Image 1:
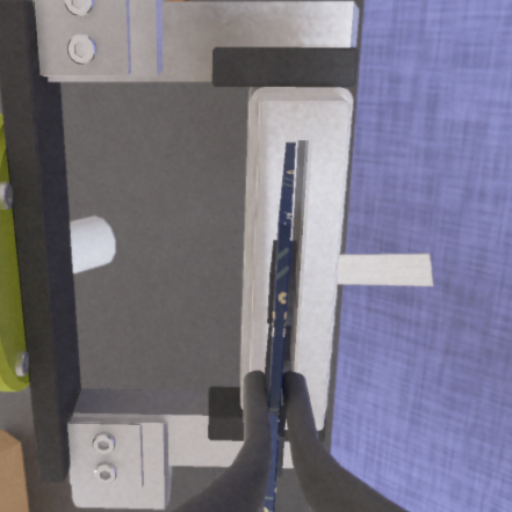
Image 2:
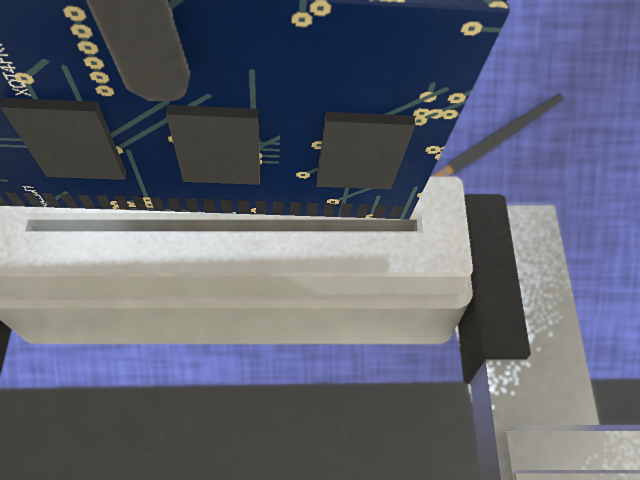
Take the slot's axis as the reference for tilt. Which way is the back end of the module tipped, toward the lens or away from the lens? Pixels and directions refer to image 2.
Toward the lens
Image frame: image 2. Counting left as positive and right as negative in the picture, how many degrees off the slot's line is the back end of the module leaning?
-2°
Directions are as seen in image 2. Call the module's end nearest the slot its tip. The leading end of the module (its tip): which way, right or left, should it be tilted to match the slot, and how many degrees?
Right, 2°
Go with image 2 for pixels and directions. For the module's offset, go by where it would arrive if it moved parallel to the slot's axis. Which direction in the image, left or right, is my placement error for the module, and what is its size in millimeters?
Left, 3 mm
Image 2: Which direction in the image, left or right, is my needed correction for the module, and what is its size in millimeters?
Right, 3 mm
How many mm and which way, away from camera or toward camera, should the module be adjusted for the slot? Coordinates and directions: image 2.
2 mm away from the camera.
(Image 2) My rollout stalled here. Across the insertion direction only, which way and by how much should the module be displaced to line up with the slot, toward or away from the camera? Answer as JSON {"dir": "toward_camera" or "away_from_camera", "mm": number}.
{"dir": "away_from_camera", "mm": 2}
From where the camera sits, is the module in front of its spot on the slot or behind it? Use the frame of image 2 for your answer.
in front
